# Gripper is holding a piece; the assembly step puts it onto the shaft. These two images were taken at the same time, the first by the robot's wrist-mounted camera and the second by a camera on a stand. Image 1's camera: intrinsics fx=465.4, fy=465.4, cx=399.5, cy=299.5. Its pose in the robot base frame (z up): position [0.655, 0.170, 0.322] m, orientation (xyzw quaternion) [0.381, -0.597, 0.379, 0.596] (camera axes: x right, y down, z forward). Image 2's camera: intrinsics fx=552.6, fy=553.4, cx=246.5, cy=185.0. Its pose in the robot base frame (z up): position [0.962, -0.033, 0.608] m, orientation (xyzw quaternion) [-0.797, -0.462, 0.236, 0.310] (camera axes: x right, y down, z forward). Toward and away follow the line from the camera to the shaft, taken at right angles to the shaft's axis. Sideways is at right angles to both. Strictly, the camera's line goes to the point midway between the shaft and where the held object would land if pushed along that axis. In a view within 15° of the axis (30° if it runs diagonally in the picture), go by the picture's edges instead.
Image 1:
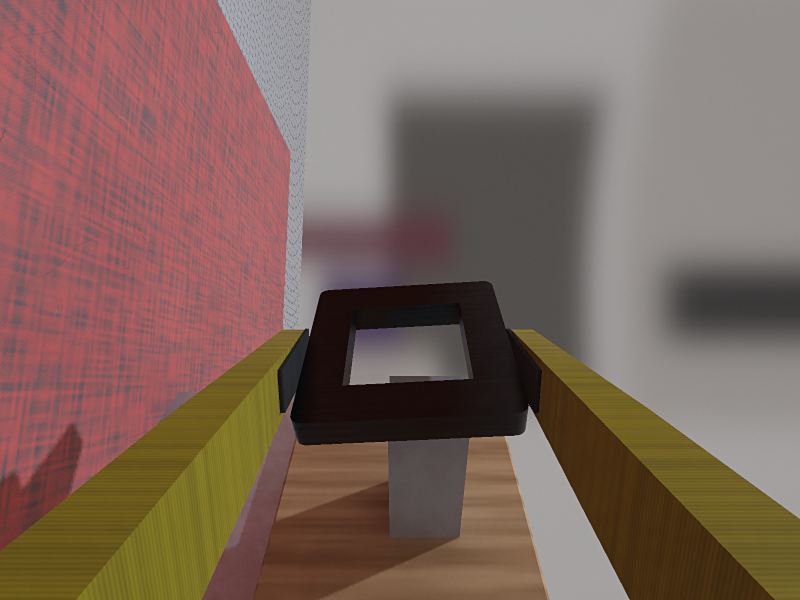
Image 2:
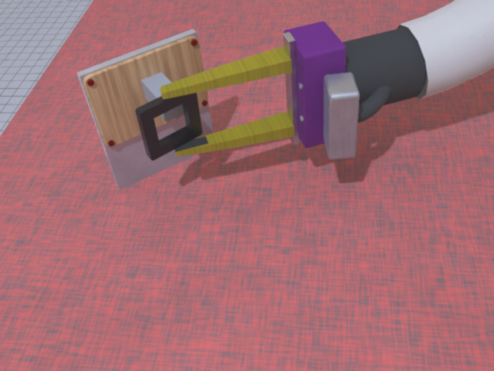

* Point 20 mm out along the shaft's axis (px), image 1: (429, 337)
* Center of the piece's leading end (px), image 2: (168, 119)
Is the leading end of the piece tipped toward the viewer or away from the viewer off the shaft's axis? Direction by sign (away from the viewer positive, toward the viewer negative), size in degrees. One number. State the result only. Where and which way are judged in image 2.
-6
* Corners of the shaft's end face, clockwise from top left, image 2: (161, 102), (182, 93), (186, 113), (165, 122)
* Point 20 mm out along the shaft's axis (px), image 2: (184, 119)
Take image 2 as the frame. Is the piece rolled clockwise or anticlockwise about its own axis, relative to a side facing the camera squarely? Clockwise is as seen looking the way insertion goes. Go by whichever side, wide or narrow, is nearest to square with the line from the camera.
Clockwise
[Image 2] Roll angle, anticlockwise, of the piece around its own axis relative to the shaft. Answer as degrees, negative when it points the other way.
0
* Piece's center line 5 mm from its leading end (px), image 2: (171, 122)
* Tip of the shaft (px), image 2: (174, 108)
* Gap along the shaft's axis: 5.4 mm
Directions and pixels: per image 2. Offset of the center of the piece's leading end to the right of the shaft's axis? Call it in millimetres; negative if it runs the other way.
-10.7
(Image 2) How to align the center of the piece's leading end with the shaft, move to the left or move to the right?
Right
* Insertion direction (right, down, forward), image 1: [0.00, 0.87, 0.49]
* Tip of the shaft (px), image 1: (427, 400)
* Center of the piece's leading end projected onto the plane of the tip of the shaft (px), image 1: (408, 377)
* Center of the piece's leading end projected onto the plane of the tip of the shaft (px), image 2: (165, 116)
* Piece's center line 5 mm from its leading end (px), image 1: (407, 348)
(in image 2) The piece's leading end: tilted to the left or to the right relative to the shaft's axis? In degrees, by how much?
4 deg left
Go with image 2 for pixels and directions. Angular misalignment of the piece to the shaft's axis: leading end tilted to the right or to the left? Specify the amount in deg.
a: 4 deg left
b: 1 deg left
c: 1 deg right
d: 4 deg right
a
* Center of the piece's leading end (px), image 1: (408, 362)
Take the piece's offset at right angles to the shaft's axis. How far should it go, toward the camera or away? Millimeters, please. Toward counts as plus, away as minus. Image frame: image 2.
+0.6 mm
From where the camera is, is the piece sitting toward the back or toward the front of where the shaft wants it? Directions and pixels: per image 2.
back
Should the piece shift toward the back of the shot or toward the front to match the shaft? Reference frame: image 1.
Toward the front
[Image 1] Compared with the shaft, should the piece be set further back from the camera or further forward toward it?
Further forward
